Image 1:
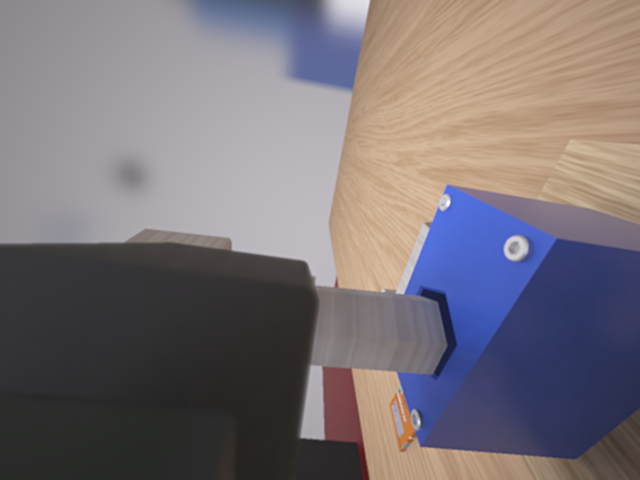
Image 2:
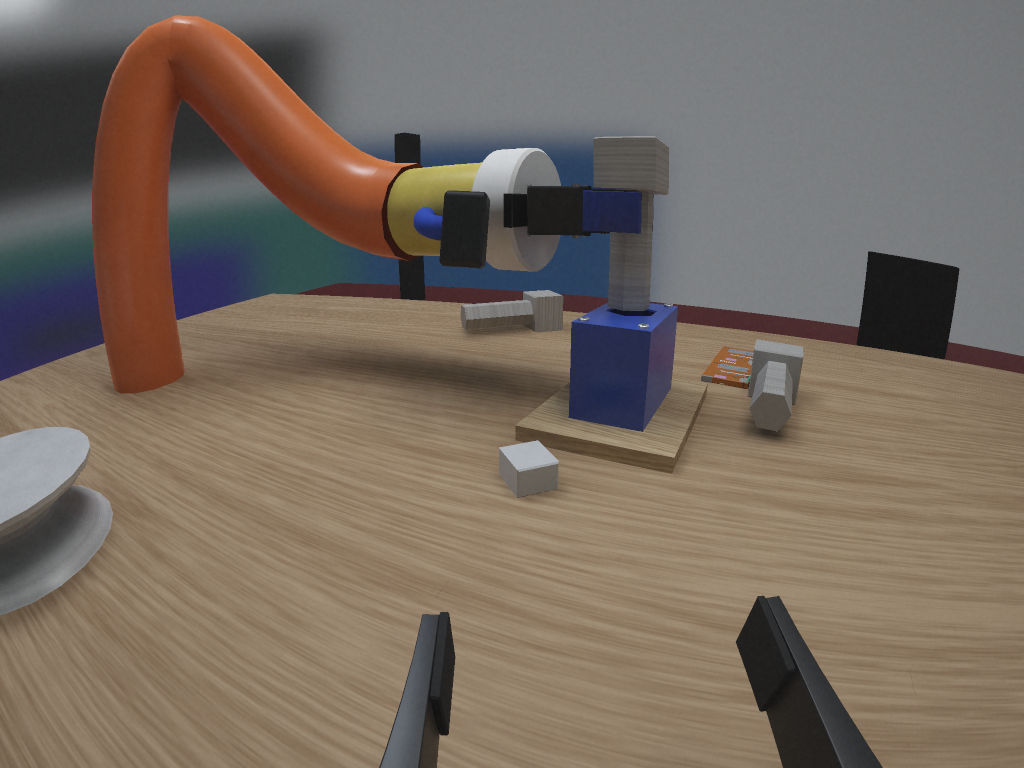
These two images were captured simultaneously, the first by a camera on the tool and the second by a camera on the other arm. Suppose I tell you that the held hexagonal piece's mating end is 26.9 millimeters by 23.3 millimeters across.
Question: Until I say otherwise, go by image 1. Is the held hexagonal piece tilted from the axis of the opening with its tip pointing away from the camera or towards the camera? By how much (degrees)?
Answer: 1.0 deg towards

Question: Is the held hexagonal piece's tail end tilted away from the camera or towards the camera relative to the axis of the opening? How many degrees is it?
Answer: 1.0 deg away

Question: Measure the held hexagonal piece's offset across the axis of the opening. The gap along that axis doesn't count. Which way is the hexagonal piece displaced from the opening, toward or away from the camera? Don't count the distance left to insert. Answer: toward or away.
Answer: toward

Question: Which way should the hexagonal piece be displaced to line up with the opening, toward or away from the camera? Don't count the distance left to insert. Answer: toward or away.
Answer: away

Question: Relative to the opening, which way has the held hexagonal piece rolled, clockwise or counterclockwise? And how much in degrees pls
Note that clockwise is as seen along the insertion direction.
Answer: 0.0 deg
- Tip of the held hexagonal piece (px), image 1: (424, 331)
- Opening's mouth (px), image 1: (427, 328)
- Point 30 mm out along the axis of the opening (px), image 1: (346, 318)
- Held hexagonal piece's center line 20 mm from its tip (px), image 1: (369, 326)
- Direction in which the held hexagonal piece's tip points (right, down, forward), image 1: [0.99, 0.11, 0.07]
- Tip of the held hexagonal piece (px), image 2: (628, 307)
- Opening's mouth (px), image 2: (631, 310)
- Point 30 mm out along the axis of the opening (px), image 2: (633, 263)
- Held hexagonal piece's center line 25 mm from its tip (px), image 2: (630, 267)
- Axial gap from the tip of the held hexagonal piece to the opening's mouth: 0.002 m
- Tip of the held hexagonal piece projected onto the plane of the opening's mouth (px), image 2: (628, 310)
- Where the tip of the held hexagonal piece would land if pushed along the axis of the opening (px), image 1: (429, 332)

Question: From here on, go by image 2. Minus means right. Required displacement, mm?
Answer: -2 mm
